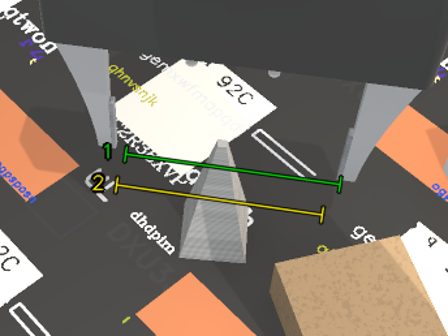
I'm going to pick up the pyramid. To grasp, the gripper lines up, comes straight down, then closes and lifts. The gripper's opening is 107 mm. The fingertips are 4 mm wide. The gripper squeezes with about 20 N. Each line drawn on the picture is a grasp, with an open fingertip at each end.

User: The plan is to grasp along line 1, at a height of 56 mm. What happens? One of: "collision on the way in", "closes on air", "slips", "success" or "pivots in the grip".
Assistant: success
